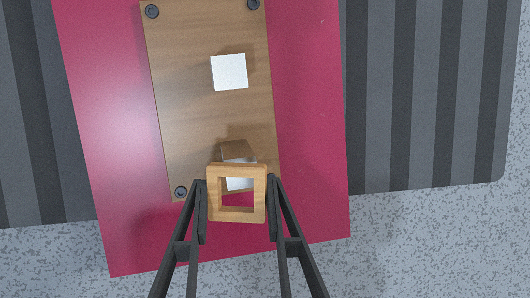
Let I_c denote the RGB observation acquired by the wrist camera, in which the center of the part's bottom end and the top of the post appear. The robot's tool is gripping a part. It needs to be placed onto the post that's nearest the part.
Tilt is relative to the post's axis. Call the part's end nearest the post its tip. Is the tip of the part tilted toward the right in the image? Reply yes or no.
yes

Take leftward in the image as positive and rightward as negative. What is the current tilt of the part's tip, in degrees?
-16°

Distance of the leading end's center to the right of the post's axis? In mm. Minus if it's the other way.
-3

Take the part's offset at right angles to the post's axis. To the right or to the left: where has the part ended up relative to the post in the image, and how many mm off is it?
To the left, 3 mm

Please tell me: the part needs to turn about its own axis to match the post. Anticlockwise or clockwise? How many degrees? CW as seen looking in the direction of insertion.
6° anticlockwise

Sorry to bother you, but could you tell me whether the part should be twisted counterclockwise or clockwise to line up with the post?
Counterclockwise

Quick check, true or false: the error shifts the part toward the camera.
False

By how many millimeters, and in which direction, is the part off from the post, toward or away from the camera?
3 mm away from the camera
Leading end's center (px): [238, 189]
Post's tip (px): [241, 173]
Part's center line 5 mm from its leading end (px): [236, 194]
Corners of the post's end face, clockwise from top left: [223, 160], [256, 155], [259, 186], [227, 191]
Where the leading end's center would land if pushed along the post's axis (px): [236, 182]
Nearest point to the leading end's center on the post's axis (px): [244, 180]
